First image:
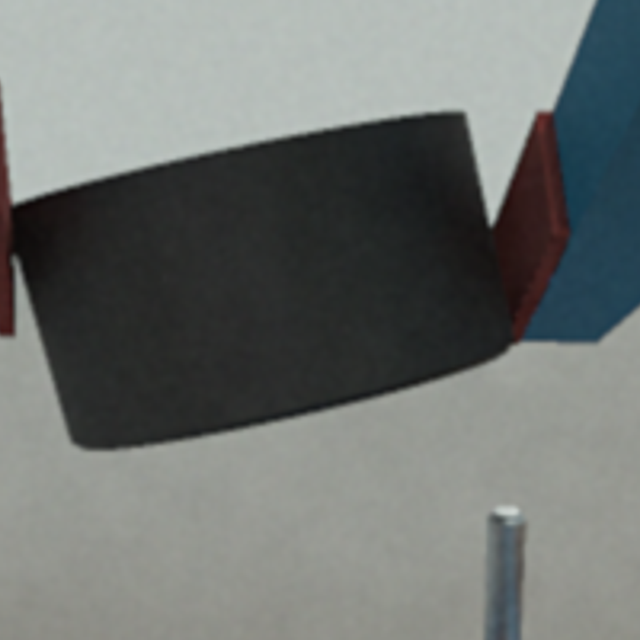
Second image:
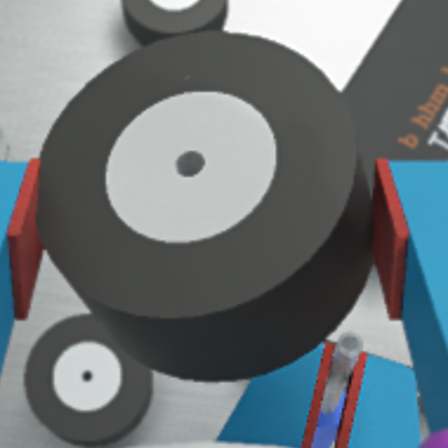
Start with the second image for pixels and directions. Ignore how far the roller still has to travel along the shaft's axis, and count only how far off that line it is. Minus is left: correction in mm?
17.7 mm

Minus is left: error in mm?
-17.7 mm

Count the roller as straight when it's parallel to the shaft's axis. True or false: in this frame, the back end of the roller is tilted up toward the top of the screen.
True

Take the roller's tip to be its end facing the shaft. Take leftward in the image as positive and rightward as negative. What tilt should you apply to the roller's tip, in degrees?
11.4°

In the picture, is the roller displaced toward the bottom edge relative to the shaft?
No

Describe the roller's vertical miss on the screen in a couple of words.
Too far up
